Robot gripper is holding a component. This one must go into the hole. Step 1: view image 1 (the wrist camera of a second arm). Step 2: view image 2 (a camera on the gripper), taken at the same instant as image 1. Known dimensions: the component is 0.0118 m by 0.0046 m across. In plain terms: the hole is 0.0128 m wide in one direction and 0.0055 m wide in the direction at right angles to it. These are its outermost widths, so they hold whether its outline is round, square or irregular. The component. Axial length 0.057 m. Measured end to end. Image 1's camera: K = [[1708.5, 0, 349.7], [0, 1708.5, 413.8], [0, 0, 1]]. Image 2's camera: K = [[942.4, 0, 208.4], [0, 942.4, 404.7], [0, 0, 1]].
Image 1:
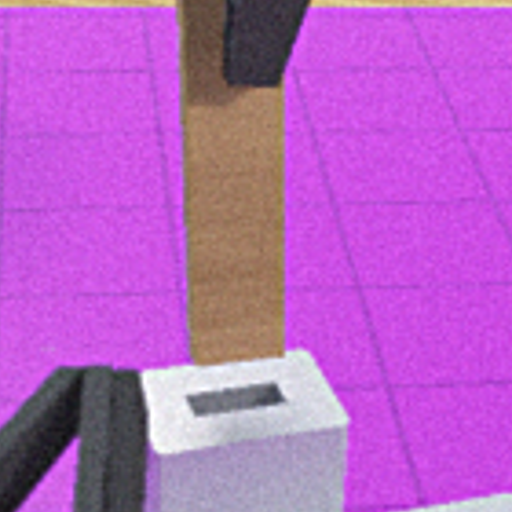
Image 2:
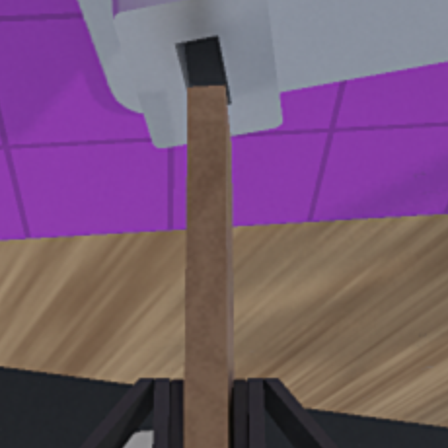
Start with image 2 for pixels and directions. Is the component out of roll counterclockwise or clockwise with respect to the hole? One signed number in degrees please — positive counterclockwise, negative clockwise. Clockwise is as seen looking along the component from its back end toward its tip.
-4

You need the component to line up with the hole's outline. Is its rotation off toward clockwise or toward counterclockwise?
It's off toward clockwise.

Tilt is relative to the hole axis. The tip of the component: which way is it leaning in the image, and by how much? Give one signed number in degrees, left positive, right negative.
-6°

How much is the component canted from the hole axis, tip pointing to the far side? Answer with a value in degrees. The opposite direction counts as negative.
-1
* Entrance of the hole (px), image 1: [235, 399]
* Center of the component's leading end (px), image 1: [237, 354]
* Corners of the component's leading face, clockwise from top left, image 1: [188, 352], [277, 341], [286, 357], [195, 368]
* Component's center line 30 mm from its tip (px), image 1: [232, 132]
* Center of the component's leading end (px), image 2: [210, 118]
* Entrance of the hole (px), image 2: [204, 75]
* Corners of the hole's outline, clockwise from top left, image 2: [174, 43], [218, 35], [231, 104], [192, 111]
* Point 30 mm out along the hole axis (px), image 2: [229, 274]
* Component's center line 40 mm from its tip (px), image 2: [210, 412]
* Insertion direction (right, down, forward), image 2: [-0.10, -0.92, 0.39]
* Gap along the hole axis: 7.0 mm
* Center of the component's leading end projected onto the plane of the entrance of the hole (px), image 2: [205, 75]
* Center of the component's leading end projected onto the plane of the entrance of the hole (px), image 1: [235, 399]
